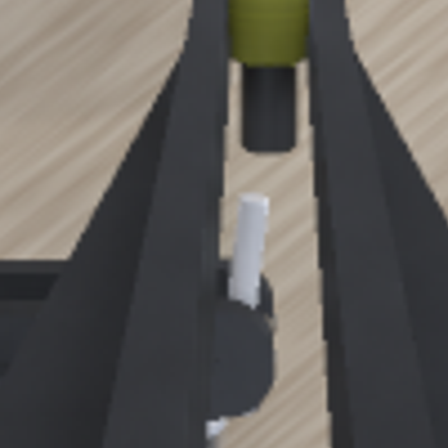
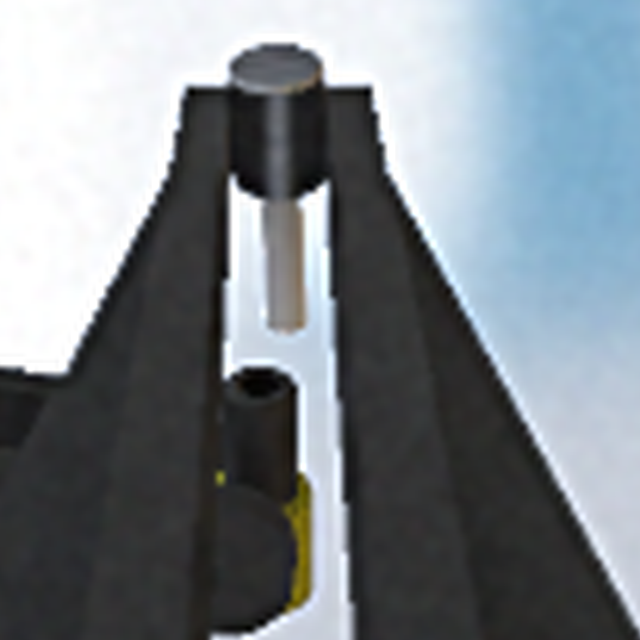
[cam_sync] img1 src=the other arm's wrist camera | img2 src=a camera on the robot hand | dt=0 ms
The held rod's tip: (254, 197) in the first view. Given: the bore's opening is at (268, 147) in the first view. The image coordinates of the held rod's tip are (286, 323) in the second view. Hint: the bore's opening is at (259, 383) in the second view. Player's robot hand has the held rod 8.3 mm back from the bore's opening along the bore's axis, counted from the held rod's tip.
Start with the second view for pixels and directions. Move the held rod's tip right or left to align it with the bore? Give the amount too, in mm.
Left, 3 mm
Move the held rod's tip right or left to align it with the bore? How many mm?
Left, 3 mm
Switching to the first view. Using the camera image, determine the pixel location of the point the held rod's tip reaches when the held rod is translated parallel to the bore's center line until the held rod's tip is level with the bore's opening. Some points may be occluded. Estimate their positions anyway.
(254, 140)
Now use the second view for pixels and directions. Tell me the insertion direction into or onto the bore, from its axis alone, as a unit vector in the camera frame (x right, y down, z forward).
[0.02, 0.96, 0.29]
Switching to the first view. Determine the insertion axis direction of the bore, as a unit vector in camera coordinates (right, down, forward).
[0.00, -1.00, -0.10]
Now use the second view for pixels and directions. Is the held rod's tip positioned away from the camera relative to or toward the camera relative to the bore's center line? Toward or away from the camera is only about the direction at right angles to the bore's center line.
Toward
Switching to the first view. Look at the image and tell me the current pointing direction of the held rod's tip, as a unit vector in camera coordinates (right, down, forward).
[0.12, -0.99, -0.07]
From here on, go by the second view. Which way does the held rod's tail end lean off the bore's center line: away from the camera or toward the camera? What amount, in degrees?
Toward, 7°
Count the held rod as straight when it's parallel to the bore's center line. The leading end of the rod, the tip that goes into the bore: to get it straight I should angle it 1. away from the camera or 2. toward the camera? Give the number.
2
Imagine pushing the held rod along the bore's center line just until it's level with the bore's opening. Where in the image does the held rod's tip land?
(287, 393)
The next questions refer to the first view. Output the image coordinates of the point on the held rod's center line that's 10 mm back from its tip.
(246, 264)
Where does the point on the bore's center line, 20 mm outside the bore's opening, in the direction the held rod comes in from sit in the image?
(268, 284)
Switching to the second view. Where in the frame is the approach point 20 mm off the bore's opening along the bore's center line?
(255, 213)
